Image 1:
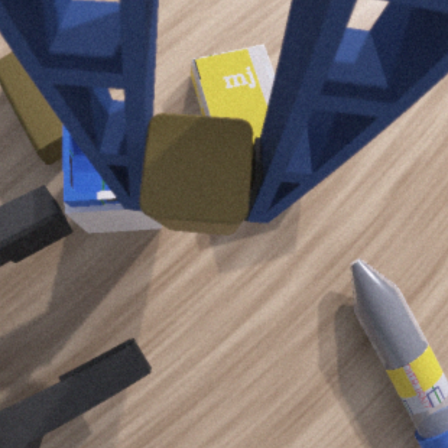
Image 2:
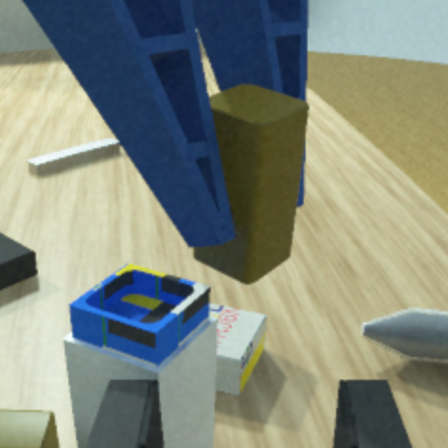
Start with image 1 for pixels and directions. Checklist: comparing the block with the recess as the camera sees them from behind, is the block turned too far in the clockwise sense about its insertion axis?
Yes

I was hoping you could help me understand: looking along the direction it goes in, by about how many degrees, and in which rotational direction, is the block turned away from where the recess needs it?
10° clockwise

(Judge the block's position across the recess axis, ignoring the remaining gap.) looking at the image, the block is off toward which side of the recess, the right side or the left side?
the right side

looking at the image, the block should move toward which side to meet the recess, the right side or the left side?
the left side

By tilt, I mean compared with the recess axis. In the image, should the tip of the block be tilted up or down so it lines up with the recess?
down

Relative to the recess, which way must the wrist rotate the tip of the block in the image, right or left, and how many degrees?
Left, 6 degrees

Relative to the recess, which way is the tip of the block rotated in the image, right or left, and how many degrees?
Right, 6 degrees

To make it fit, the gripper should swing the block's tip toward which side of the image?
Left

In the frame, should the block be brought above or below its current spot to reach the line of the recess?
Above

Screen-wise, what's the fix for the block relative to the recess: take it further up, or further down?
Take it further up on the screen.
